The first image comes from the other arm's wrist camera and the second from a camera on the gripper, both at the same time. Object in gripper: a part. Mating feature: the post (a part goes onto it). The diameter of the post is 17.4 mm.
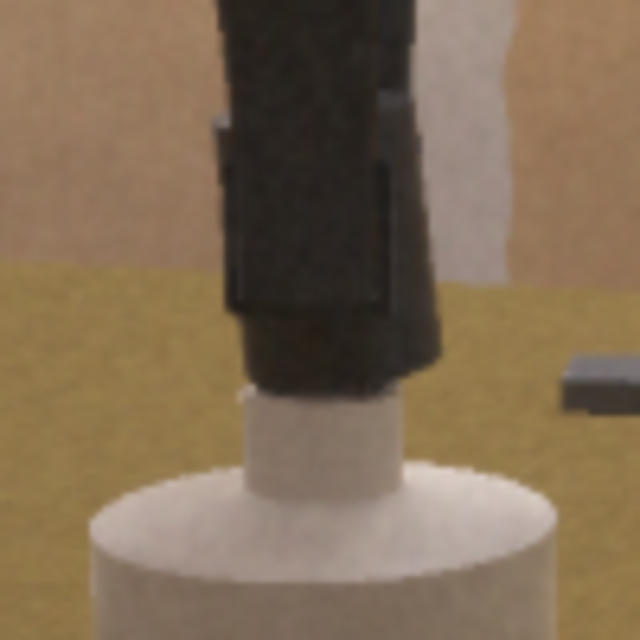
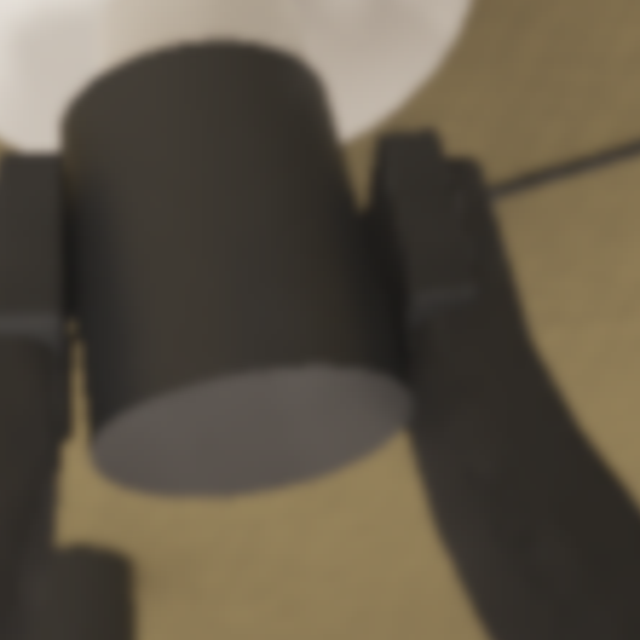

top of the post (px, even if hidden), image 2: [207, 123]
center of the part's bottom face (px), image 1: [345, 365]
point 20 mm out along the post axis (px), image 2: [229, 323]
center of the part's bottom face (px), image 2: [193, 123]

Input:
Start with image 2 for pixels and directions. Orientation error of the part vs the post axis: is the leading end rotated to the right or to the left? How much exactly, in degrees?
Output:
4 degrees left
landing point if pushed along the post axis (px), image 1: [345, 383]

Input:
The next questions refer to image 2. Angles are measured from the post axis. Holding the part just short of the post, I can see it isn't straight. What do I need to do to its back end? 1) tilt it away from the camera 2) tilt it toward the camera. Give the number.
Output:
2

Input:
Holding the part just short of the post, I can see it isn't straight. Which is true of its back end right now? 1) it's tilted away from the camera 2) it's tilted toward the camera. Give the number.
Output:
1
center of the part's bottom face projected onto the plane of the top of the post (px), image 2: [192, 104]

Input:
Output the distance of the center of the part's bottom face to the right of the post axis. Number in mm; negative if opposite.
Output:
-1

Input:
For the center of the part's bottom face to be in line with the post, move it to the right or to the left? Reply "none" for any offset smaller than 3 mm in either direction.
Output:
none
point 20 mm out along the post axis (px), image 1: [318, 201]
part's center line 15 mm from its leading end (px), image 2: [223, 282]
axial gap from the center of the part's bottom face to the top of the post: 2 mm
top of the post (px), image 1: [322, 385]

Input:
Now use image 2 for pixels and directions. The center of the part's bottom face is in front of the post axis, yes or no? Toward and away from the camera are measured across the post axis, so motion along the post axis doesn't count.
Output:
yes

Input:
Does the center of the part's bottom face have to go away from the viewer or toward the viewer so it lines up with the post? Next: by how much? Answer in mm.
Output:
2 mm away
